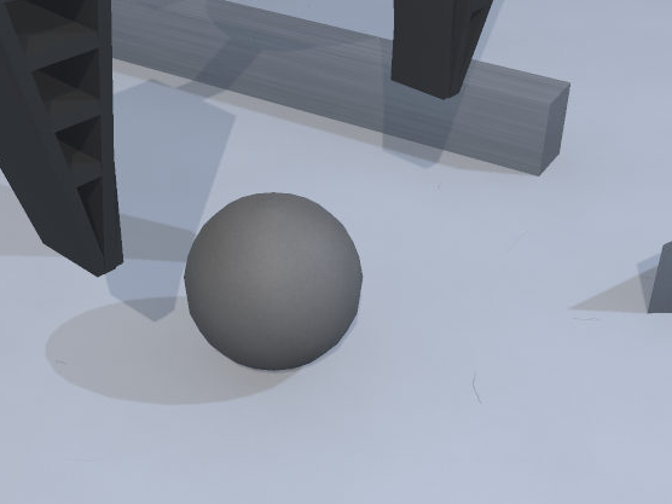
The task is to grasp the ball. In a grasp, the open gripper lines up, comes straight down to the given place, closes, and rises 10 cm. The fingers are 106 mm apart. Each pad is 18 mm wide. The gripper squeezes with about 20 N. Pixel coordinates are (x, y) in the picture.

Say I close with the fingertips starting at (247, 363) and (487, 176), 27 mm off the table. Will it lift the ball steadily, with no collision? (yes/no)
no
